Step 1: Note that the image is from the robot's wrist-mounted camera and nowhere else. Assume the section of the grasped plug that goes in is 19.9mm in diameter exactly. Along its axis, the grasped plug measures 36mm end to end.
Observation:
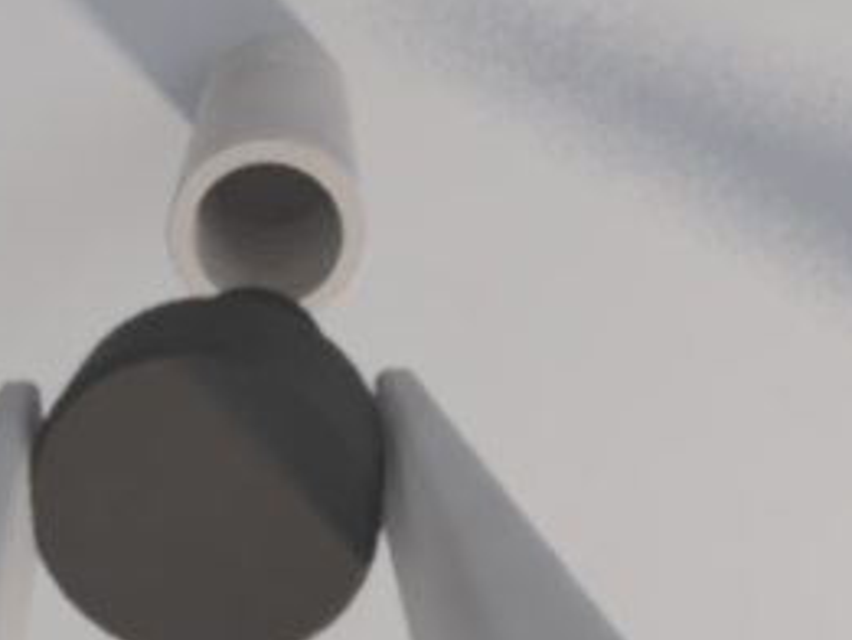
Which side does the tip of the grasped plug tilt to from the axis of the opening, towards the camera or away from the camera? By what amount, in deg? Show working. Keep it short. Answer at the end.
If it were straight, the grasped plug would be seen about 24° from end-on
It's seen about 20° from end-on
Its tail end leans 24 - 20 = 4° towards the camera, so its tip points away from the camera
So: Away, 4°
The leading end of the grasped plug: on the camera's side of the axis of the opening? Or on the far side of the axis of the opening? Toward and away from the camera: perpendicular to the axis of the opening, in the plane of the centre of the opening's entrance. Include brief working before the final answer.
Tip at [252, 359], opening at [267, 236]
Gap along the axis ≈ 47.0 mm
Pushed straight in, it lands at [264, 215]
Its miss has a component of 20.8 px towards the camera
Scale that way ≈ 7.26 px/mm
Offset = 20.8 / 7.26 = 2.9 mm
So: Camera's side
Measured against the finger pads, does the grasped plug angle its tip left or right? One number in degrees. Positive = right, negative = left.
9
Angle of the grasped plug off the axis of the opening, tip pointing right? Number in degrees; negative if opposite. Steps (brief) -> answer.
Tip at [252, 359]
30 mm back along its center line: [209, 483]
If it were straight, that would be at [240, 509]
The difference has a component of 32.1 px left
At about 12.4 px/mm, that's 32.1 / 12.4 = 2.6 mm
Its tail end leans asin(2.6 / 30) = 5° that way, so its tip points right
So: 5
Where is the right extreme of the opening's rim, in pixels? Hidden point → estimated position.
[343, 241]
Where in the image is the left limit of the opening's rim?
[190, 230]
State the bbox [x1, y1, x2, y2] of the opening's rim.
[191, 162, 343, 307]
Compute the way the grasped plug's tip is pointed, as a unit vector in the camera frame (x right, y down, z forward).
[0.14, -0.36, 0.92]
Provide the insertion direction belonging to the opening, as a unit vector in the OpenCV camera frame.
[0.06, -0.43, 0.90]
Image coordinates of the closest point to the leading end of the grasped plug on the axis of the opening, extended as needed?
[256, 386]
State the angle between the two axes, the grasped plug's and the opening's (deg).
6°
